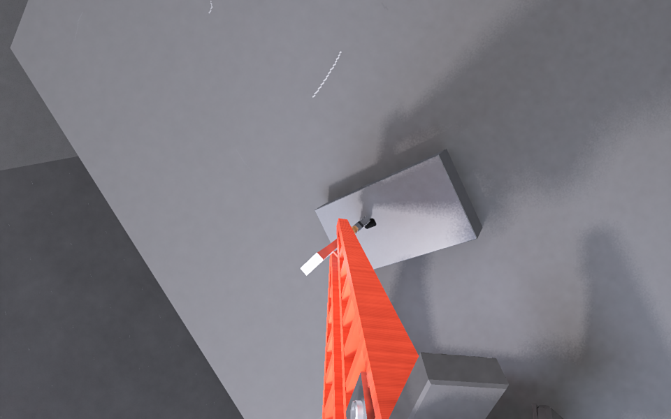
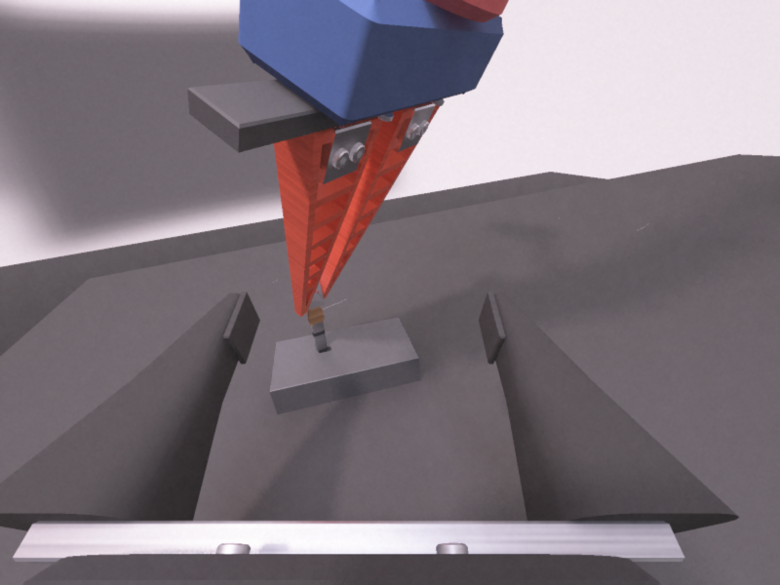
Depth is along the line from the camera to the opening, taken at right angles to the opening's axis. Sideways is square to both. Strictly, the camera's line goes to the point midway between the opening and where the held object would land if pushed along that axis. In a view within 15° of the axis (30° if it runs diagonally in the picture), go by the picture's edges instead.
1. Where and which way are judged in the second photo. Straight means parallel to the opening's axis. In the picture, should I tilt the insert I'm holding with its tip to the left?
No

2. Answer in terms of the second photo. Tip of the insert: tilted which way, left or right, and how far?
3° to the left

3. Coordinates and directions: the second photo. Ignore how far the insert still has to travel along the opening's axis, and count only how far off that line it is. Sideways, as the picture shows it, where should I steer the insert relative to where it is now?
Further right

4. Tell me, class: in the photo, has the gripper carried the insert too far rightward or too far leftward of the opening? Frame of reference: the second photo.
It has carried it too far leftward.

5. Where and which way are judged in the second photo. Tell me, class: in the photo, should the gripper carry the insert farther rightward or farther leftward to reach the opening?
It should carry it farther rightward.

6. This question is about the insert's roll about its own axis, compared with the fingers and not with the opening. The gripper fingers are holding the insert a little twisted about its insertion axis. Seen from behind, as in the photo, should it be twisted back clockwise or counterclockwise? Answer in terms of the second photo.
Counterclockwise

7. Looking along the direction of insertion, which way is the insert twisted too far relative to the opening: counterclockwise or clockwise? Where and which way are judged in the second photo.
counterclockwise

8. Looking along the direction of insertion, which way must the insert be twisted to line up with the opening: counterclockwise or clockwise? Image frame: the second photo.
clockwise

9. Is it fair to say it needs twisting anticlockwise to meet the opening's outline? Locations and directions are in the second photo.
No

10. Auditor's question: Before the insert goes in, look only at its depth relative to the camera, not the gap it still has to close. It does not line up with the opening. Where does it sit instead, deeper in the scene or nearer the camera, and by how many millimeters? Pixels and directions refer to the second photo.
Deeper in the scene, 2.3 mm

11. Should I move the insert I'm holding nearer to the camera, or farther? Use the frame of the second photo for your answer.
I should move it nearer.
